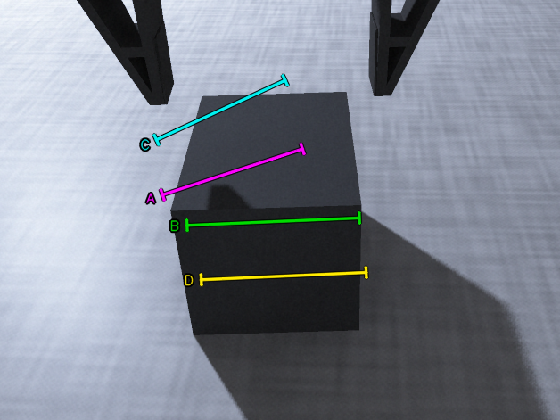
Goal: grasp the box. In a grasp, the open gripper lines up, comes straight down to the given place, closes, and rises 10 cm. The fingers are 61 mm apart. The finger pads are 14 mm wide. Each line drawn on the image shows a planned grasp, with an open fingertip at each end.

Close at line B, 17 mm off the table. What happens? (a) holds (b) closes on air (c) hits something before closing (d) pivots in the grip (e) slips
a
